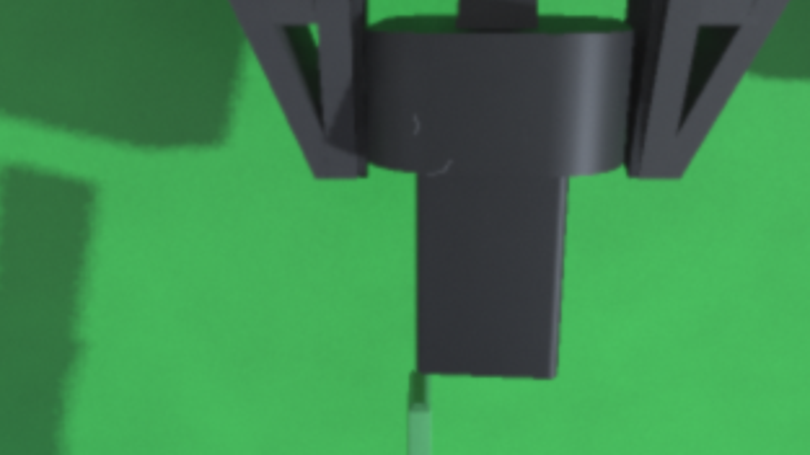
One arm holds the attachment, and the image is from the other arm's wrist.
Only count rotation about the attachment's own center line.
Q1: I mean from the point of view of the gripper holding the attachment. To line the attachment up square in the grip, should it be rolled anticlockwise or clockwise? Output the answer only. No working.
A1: Anticlockwise

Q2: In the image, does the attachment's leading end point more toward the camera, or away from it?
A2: Away

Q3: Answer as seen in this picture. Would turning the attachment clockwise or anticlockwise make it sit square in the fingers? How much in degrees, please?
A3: 6 deg anticlockwise

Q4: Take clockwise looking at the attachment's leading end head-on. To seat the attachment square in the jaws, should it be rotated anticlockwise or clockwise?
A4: Clockwise
